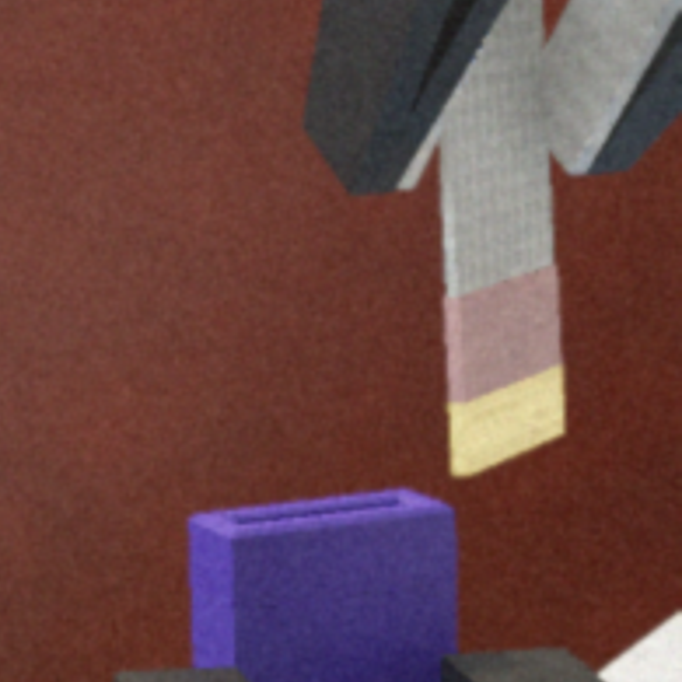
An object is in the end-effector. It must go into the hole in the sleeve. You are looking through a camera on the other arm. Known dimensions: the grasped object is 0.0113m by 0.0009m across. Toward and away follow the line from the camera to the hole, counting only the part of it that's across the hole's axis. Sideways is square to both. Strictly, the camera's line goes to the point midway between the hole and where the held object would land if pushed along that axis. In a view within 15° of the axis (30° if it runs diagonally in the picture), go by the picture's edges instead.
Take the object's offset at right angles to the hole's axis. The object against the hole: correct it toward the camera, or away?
away
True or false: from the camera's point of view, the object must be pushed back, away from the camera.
True
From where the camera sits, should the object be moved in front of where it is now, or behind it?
behind
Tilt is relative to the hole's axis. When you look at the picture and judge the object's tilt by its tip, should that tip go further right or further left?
The tip should go further left.
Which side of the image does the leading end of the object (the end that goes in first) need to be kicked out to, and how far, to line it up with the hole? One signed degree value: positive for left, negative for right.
2°
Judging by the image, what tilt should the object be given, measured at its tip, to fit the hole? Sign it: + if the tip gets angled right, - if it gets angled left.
-2°
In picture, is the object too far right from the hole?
Yes
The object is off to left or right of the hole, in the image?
Right
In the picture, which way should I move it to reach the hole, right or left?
left
